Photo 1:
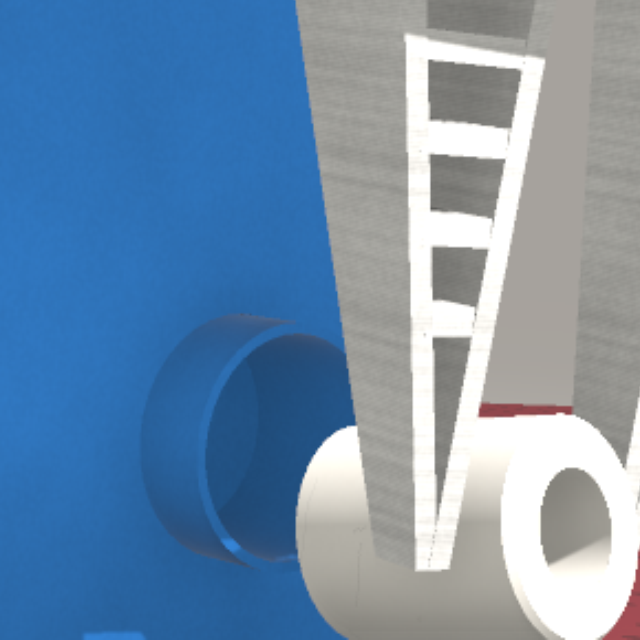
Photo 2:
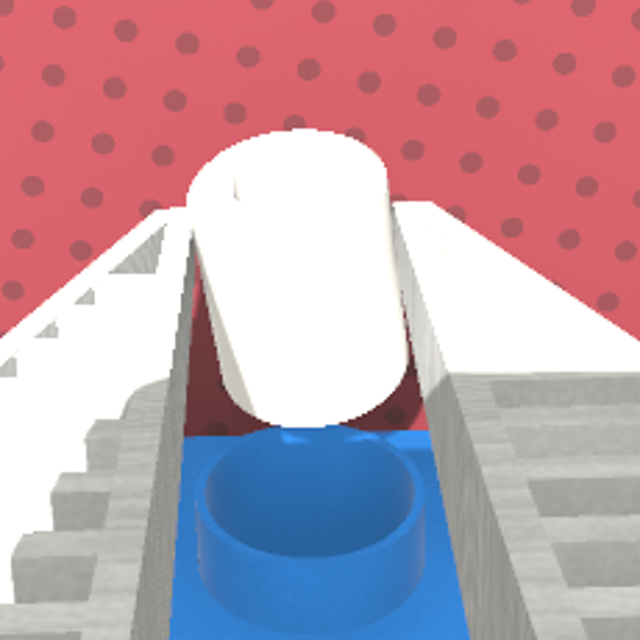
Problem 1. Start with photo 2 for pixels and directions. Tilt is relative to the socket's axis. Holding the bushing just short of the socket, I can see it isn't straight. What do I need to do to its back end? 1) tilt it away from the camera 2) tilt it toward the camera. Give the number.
1
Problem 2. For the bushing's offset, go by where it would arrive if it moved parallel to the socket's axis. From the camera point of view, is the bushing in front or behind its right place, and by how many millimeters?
Behind, 7.8 mm
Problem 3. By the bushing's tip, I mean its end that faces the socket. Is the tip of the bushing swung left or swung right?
It's swung right.
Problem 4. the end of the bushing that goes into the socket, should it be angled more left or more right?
left
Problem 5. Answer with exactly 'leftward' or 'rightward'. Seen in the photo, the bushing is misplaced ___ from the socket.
rightward
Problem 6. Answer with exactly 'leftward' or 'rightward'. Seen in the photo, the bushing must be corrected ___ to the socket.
leftward
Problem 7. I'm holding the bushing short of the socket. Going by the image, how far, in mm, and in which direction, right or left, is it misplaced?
1.0 mm, right
